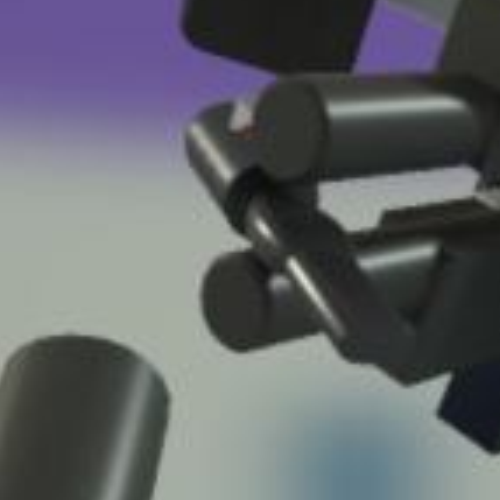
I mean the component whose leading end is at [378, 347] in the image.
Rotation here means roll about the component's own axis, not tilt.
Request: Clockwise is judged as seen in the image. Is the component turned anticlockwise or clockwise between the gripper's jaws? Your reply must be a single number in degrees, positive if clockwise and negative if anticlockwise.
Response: 1
